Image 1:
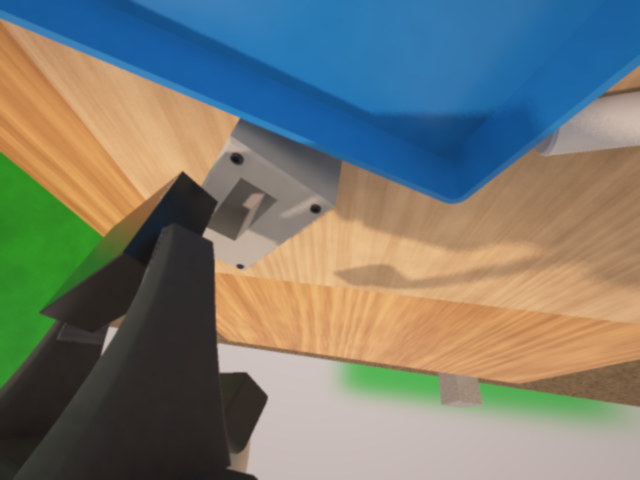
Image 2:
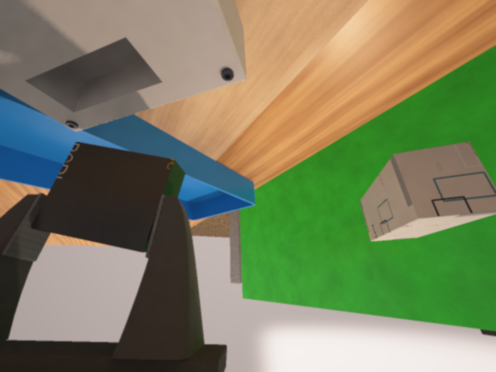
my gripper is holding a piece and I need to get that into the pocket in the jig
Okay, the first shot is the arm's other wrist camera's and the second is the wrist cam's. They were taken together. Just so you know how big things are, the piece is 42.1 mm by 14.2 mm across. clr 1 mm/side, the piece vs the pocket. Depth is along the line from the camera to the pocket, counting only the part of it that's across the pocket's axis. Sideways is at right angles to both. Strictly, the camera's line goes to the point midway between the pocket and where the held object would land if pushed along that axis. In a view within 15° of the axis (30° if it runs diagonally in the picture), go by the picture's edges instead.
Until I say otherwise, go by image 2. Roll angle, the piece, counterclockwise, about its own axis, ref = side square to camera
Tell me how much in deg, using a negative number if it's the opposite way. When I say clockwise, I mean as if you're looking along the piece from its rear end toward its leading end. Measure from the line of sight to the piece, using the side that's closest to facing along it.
36
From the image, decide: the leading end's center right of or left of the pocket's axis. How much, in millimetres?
right, 18.2 mm
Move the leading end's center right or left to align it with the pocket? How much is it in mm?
left, 18.2 mm
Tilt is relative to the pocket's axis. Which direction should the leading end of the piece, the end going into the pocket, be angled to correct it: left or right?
left
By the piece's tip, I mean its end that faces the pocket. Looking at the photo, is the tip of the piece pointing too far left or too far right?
It's pointing too far right.
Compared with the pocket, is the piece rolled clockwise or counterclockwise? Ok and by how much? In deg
clockwise, 17°
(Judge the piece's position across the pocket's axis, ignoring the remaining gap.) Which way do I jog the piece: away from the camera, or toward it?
toward
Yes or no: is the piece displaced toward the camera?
No
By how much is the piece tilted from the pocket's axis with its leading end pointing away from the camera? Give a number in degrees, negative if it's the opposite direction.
-12
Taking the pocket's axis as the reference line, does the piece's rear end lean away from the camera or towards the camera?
away
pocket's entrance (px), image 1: (237, 214)
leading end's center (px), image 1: (162, 215)
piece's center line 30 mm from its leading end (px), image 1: (116, 283)
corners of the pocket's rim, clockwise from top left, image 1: (240, 177), (278, 200), (235, 241), (204, 226)
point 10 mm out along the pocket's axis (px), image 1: (229, 232)
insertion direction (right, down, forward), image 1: [0.14, -0.81, 0.57]
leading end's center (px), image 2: (134, 157)
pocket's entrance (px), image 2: (95, 81)
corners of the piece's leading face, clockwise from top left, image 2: (76, 141), (174, 158), (185, 172), (100, 156)
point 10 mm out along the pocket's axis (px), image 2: (87, 102)
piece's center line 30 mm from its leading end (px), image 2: (105, 226)
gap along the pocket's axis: 17.4 mm
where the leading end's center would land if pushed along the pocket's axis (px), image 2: (140, 125)
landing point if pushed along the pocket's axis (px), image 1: (184, 181)
